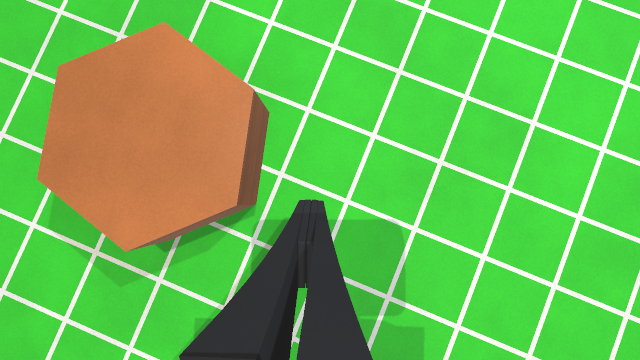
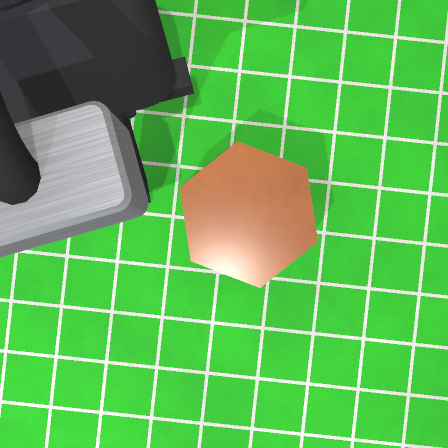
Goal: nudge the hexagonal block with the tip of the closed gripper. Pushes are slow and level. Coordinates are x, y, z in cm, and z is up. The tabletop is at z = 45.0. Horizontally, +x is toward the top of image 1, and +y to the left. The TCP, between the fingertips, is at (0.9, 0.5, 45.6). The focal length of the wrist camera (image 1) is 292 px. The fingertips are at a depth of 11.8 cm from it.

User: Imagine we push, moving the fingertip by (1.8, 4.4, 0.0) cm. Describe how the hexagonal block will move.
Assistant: It slides, and turns clockwise by about 10° (seen from above).
